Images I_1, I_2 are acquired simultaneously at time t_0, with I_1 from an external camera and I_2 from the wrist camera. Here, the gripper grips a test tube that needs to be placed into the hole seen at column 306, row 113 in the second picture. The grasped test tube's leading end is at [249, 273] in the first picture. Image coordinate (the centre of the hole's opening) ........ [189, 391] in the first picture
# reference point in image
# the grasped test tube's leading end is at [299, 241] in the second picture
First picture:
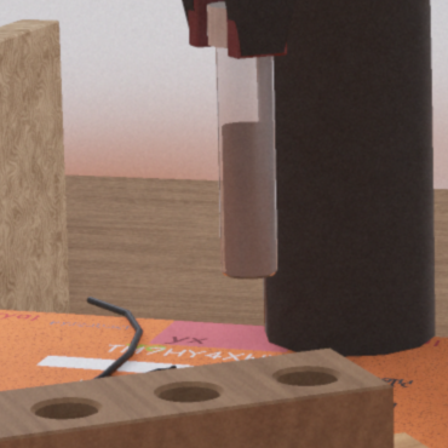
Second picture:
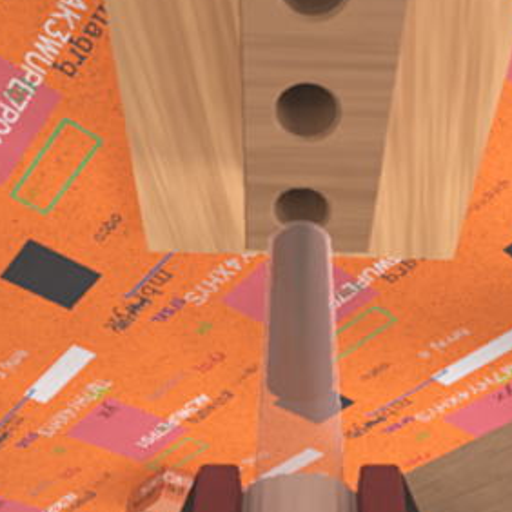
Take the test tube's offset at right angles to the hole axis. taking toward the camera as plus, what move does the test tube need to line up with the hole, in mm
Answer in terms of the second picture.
+19 mm
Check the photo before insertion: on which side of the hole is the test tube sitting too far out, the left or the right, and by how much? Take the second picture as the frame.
The left, 2 mm
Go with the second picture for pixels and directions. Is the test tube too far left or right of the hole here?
left
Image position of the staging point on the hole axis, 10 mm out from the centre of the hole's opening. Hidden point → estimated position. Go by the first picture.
[188, 358]
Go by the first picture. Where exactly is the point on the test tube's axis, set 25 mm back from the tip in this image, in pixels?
[247, 189]
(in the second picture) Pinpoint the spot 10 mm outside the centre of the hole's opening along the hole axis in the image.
[306, 131]
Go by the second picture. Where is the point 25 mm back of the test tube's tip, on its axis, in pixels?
[299, 313]
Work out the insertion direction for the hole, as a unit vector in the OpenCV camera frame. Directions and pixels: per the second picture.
[0.00, -0.64, 0.77]
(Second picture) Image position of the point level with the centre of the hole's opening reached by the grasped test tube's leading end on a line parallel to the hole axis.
[299, 166]
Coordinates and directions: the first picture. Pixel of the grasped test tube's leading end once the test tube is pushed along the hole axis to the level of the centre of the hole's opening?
[251, 384]
